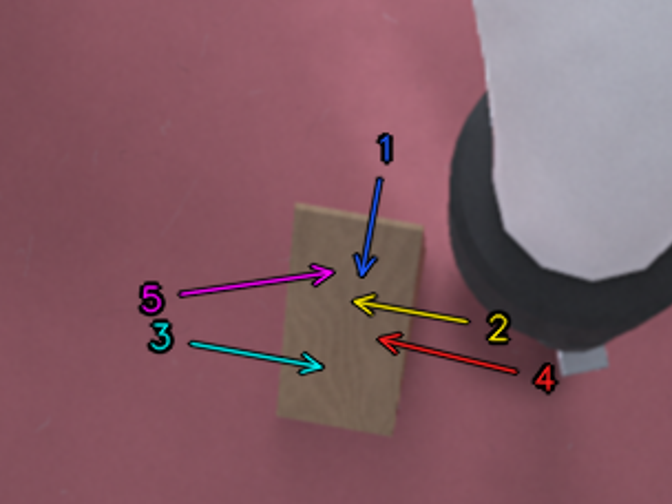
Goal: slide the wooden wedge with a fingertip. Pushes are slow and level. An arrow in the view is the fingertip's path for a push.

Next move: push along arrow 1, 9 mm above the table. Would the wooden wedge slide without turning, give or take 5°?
Yes
